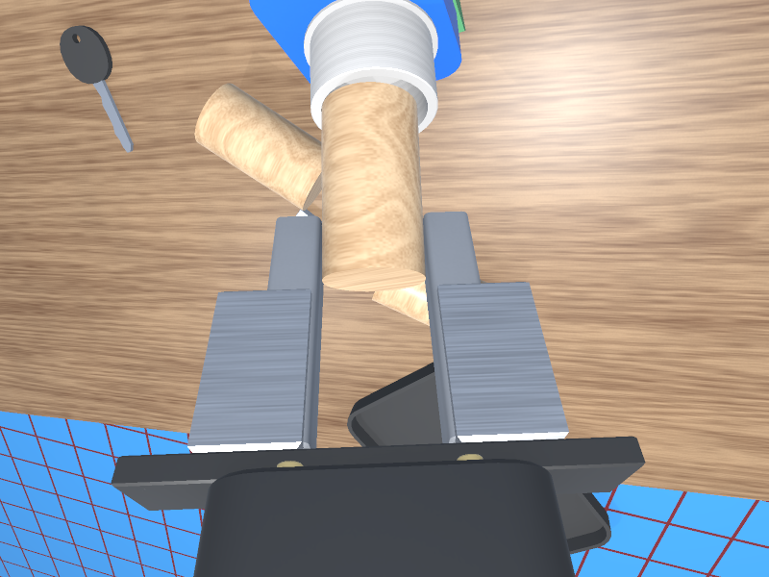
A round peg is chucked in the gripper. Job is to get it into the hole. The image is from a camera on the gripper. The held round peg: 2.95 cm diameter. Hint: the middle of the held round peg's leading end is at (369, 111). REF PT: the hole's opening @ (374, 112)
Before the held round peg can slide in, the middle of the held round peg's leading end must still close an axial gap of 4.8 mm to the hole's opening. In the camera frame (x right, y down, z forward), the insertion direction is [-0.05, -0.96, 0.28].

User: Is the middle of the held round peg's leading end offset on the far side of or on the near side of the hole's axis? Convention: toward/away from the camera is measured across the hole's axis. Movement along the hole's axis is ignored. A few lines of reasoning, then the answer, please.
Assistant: Tip at (369, 111), hole at (374, 112)
Gap along the axis ≈ 4.8 mm
Pushed straight in, it lands at (368, 97)
Its miss has a component of 14.7 px to the near side
Scale that way ≈ 1.96 px/mm
Offset = 14.7 / 1.96 = 7.5 mm
Final answer: near side
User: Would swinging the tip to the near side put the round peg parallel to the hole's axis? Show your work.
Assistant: Tip at (369, 111)
50 mm back along its center line: (373, 267)
If it were straight, that would be at (377, 264)
The difference has a component of 3.5 px to the far side
At about 1.13 px/mm, that's 3.5 / 1.13 = 3.1 mm
Its back end leans asin(3.1 / 50) = 4° that way, so its tip points to the near side
Final answer: no
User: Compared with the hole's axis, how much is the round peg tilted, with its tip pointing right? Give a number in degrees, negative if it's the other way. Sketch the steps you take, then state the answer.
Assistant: Tip at (369, 111)
50 mm back along its center line: (373, 267)
If it were straight, that would be at (377, 264)
The difference has a component of 4.3 px left
At about 3.53 px/mm, that's 4.3 / 3.53 = 1.2 mm
Its back end leans asin(1.2 / 50) = 1° that way, so its tip points right
Final answer: +1
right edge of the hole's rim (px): (427, 109)
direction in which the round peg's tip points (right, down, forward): [-0.03, -0.97, 0.22]
